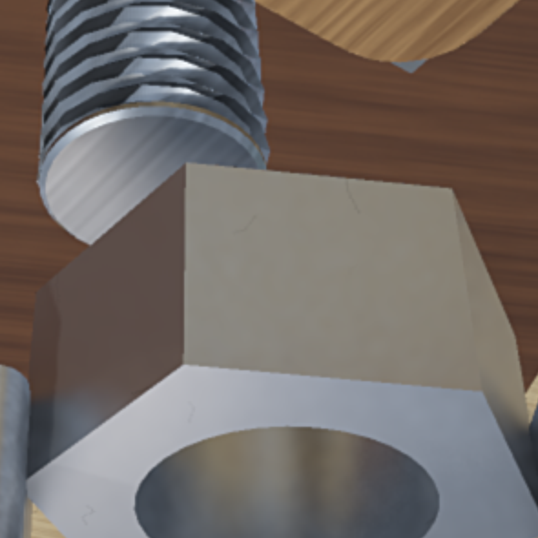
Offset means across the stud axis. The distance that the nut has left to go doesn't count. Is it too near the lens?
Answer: Yes
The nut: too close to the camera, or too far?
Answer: Too close
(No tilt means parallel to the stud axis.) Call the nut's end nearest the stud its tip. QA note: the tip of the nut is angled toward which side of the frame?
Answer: Right
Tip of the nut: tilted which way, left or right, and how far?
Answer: 2° to the right
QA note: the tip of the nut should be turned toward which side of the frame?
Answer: Left
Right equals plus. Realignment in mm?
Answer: -7.5 mm
